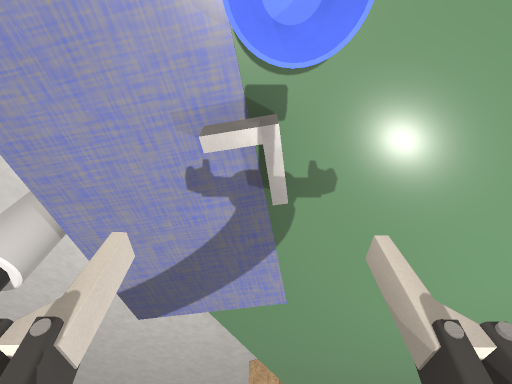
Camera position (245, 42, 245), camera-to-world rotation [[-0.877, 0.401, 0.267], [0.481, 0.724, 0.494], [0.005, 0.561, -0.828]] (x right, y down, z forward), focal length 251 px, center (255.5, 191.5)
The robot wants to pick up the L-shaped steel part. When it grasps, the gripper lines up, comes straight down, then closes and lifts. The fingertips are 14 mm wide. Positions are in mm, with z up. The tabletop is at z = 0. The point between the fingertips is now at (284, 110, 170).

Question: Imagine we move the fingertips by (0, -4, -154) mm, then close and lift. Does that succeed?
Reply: No.
